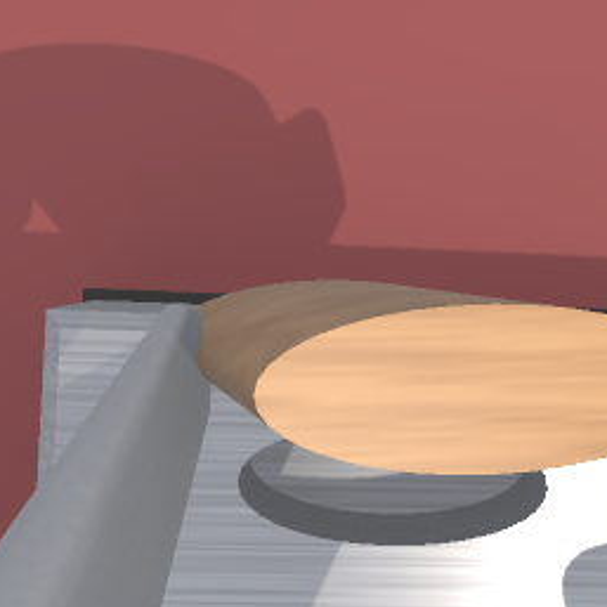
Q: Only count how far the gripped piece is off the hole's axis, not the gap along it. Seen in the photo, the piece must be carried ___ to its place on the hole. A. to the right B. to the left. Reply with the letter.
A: A

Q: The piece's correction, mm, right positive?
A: 6.9 mm

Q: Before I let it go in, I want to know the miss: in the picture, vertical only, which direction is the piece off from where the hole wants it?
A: Up

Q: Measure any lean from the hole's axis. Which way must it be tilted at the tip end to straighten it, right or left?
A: right

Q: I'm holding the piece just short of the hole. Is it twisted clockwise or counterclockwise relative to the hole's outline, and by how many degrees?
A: Counterclockwise, 3 degrees.
